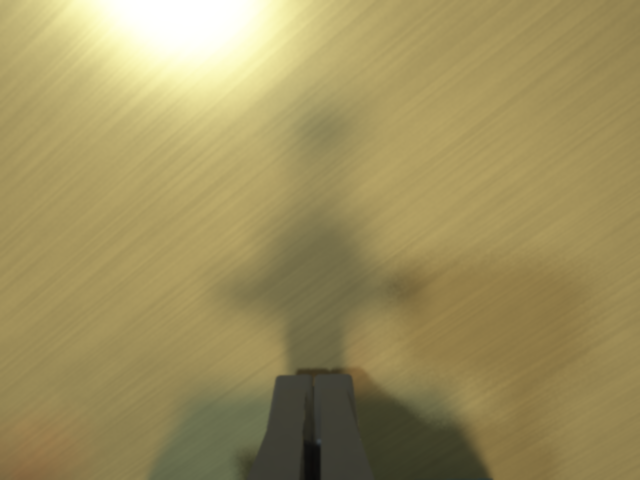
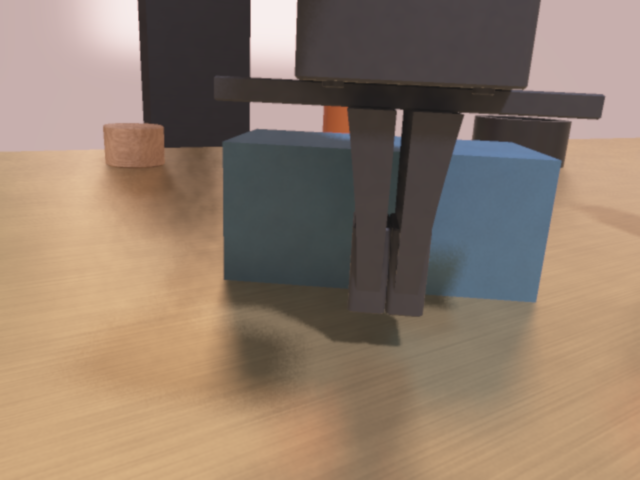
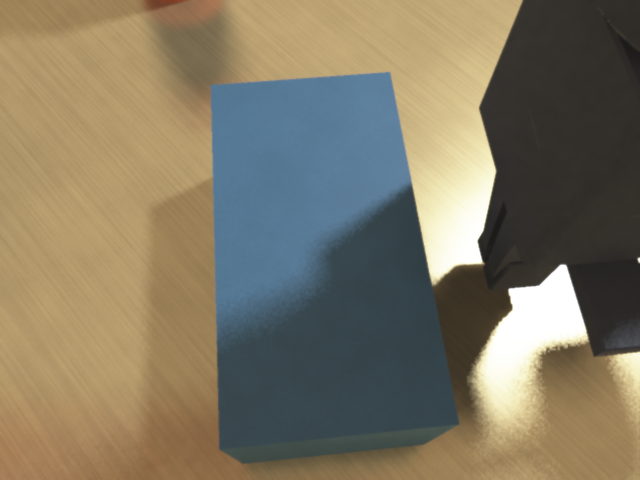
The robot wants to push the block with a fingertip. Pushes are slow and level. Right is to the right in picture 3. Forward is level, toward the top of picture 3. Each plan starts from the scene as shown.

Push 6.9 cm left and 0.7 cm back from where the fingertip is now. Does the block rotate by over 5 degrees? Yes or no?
No

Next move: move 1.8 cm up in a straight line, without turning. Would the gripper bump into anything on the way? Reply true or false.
false

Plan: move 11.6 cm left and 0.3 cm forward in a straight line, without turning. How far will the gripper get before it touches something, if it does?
About 2.5 cm
